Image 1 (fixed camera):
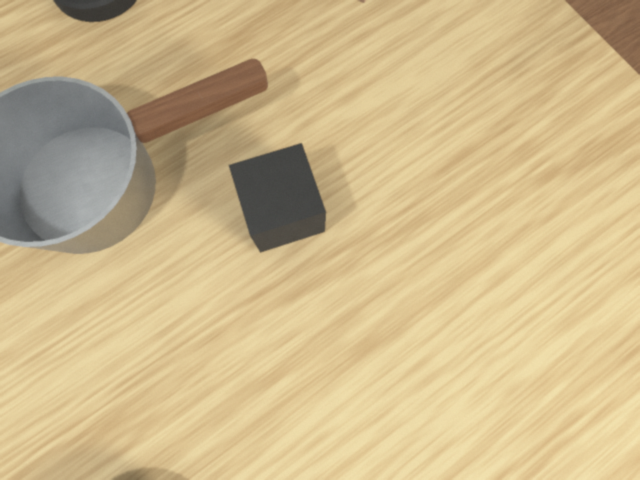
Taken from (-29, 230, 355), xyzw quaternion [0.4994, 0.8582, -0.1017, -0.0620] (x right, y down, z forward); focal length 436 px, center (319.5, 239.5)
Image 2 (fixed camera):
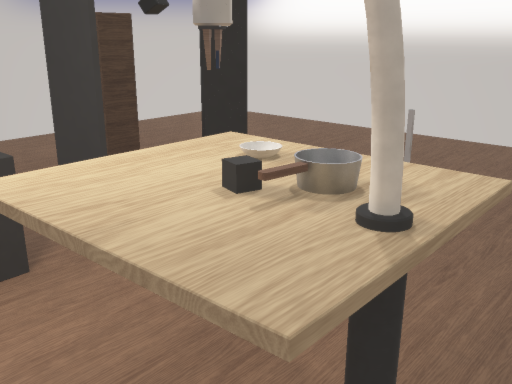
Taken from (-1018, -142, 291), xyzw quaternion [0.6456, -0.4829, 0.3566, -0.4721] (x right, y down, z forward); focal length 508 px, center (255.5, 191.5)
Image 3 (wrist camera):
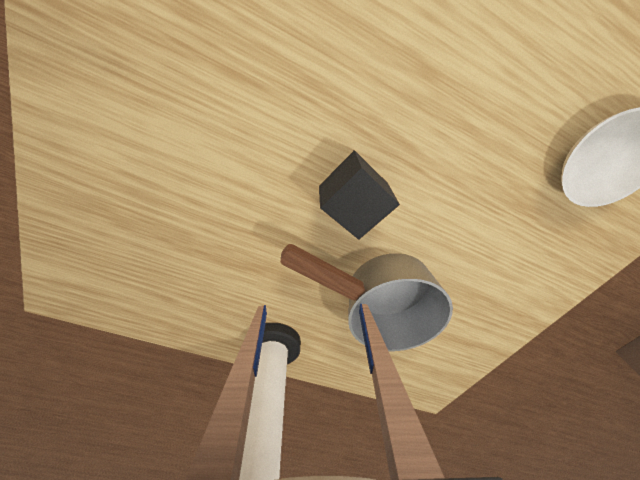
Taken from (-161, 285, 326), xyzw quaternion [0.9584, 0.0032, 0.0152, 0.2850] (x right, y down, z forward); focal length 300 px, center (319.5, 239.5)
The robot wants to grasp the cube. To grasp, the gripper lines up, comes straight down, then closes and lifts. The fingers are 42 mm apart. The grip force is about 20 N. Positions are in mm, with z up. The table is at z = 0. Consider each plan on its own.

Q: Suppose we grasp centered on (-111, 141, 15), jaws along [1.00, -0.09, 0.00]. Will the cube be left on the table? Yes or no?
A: Yes

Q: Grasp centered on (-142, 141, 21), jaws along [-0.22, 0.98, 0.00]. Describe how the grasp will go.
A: It slips out as the fingers close.
